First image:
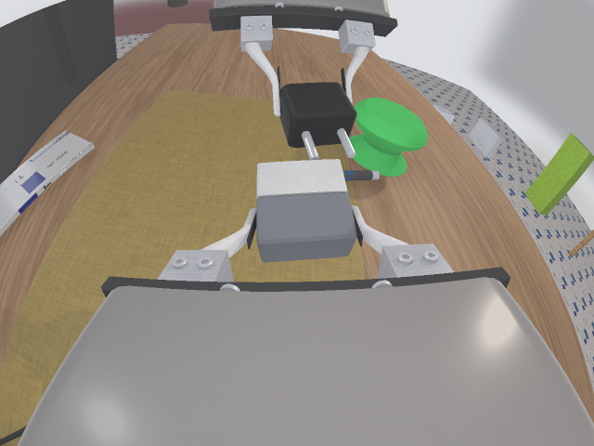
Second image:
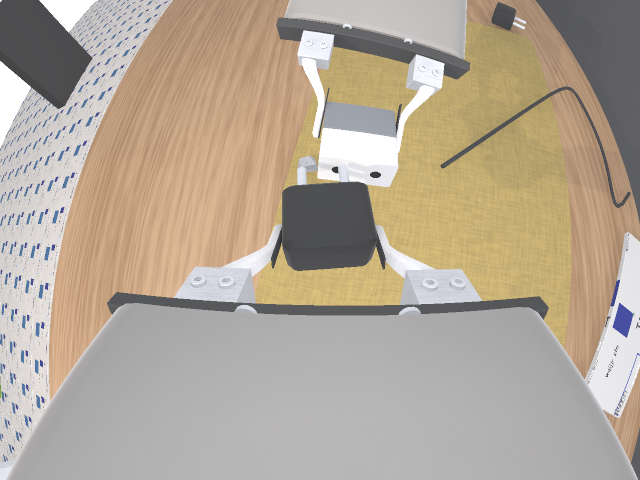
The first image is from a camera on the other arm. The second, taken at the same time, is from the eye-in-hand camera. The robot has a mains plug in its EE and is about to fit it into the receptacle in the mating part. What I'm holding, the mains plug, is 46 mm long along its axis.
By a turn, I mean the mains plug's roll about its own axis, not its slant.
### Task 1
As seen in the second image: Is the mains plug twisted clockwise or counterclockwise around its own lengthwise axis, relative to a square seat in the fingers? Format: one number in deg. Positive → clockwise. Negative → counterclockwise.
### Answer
0
